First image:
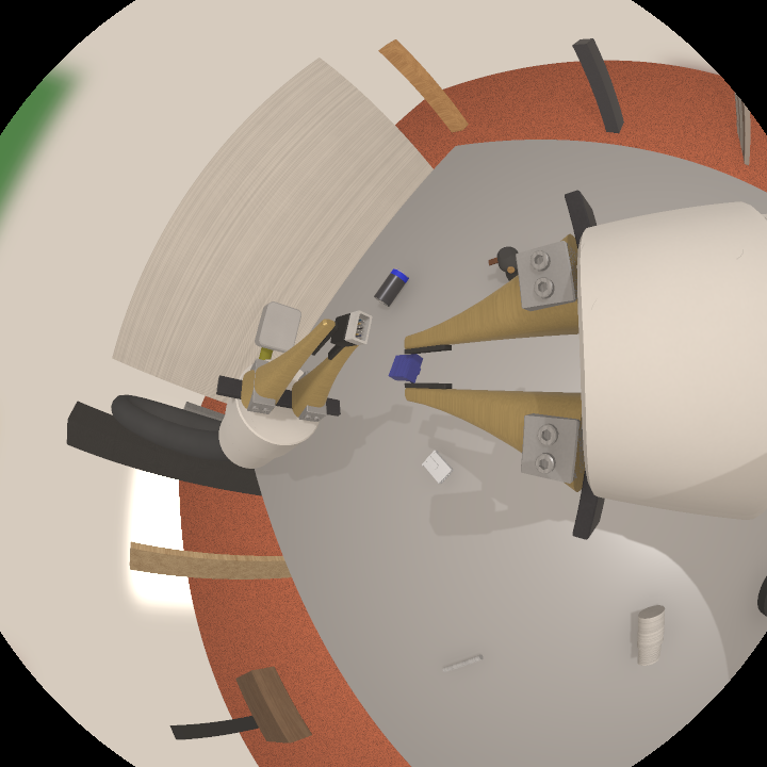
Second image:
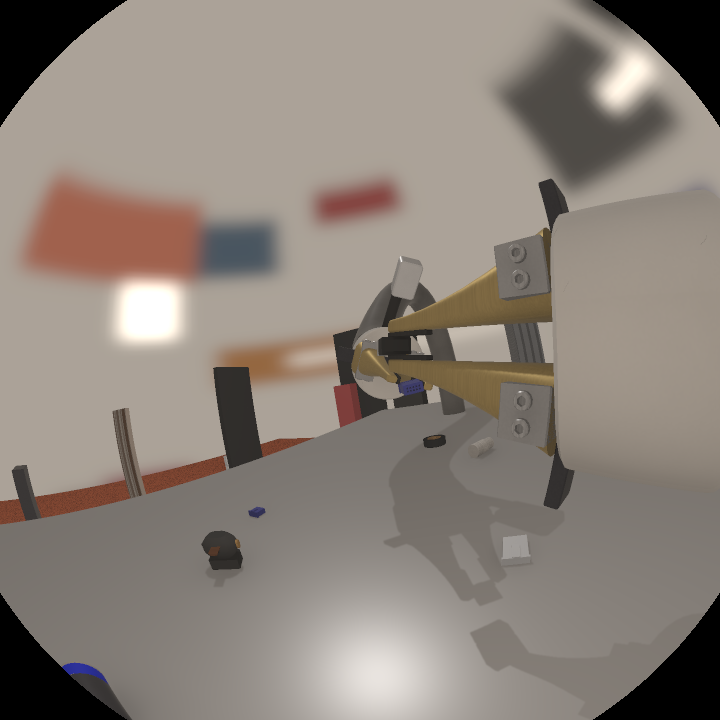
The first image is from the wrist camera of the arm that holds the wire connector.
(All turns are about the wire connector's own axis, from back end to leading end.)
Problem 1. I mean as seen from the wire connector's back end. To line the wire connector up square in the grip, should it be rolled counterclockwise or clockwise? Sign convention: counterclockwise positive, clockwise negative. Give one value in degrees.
25
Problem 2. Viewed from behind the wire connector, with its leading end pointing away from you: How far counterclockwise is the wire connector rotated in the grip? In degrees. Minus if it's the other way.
-25
